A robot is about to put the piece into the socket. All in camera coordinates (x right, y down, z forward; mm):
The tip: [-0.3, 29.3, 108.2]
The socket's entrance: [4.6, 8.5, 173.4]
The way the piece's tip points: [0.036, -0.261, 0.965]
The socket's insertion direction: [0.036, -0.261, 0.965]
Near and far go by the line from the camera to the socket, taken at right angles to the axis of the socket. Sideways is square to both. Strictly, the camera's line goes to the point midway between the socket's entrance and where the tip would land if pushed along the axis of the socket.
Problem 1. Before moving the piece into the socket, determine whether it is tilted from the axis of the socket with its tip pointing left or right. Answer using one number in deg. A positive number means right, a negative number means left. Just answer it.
0
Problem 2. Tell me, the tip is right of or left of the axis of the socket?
left
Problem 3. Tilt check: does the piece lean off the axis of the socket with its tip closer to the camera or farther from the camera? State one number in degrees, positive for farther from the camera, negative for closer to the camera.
0
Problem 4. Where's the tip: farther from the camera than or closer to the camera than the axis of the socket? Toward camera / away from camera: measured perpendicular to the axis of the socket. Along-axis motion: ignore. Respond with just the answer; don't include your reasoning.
farther
